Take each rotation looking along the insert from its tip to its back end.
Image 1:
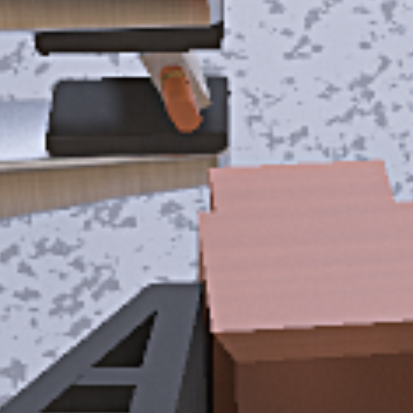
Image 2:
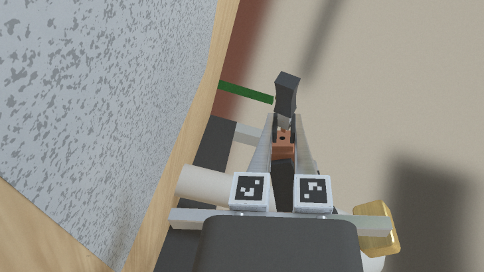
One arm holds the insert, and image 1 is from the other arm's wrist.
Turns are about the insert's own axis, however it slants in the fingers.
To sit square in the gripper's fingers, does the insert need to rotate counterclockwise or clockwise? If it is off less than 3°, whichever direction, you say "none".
clockwise
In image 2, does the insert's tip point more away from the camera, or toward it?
away
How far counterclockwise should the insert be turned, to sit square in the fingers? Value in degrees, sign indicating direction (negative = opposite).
-23.1
